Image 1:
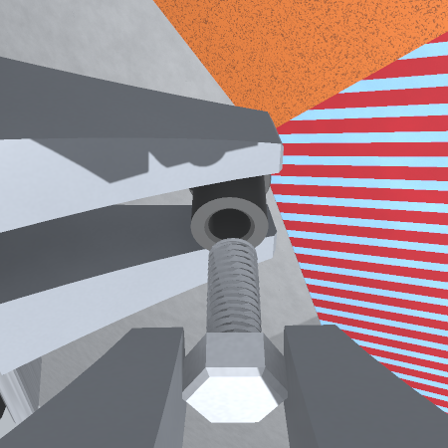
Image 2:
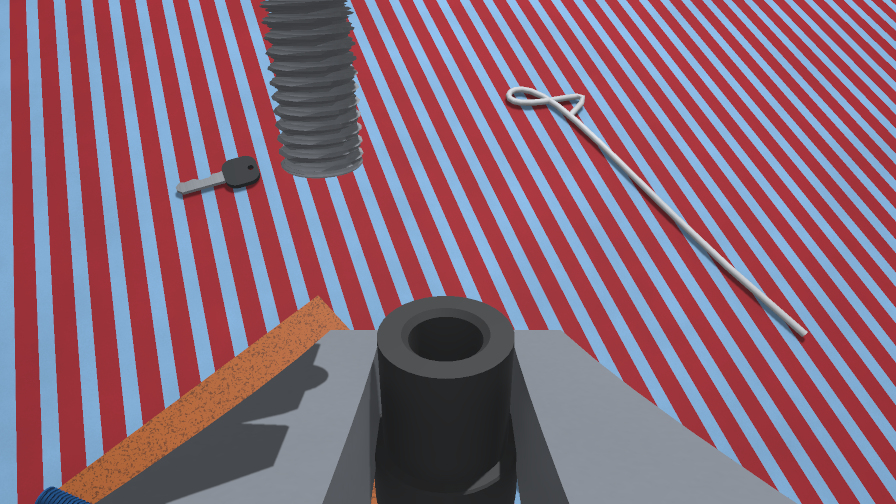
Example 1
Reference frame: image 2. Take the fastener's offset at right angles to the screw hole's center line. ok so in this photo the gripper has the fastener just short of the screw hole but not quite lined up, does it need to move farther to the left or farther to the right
farther to the right

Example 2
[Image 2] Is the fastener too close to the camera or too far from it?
Too far

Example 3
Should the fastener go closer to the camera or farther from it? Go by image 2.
Closer

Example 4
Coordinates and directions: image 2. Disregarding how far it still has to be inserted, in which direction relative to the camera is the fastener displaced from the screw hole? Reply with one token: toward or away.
away
